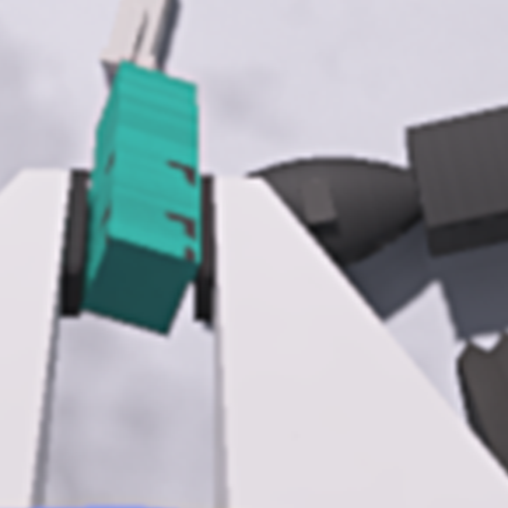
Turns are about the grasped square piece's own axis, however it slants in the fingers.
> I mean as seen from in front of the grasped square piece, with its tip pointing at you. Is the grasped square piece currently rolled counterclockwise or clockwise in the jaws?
Counterclockwise
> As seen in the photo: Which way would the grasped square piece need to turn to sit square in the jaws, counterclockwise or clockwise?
Counterclockwise
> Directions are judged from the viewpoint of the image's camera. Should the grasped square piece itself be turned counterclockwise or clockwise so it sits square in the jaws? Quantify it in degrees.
17 deg counterclockwise
